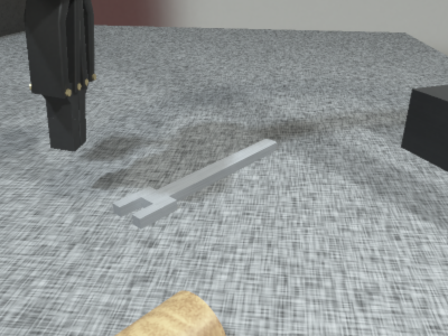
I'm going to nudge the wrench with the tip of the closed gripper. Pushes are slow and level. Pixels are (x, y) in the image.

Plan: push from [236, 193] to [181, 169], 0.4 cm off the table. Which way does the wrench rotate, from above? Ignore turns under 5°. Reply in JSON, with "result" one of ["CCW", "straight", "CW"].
{"result": "CW"}
